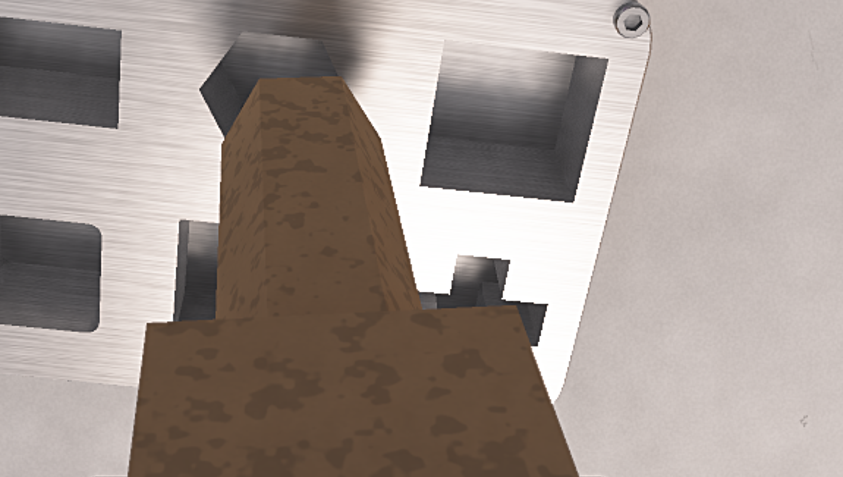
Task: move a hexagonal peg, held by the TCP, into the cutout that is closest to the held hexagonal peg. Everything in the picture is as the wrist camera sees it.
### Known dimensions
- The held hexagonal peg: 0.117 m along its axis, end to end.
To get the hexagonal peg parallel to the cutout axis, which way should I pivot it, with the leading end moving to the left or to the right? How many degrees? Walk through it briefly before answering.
Leading end at [301, 140]
50 mm back along its center line: [318, 299]
If it were straight, that would be at [289, 297]
The difference has a component of 28.9 px to the right
At about 7.06 px/mm, that's 28.9 / 7.06 = 4.1 mm
Its tail end leans asin(4.1 / 50) = 5° that way, so its leading end points to the left
=> 5° right
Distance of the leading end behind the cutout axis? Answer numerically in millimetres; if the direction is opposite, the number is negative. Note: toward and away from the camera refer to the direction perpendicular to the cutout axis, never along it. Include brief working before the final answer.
Leading end at [301, 140], cutout at [275, 98]
Gap along the axis ≈ 12.9 mm
Pushed straight in, it lands at [304, 110]
Its miss has a component of 9.7 px away from the viewer
Scale that way ≈ 4.8 px/mm
Offset = 9.7 / 4.8 = 2.0 mm
=> 2.0
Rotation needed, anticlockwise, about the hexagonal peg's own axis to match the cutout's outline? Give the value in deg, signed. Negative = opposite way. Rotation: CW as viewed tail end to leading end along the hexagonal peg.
-7
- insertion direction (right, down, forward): [0.00, -0.45, 0.89]
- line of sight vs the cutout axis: 24°
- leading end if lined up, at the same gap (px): [271, 127]
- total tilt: 5°
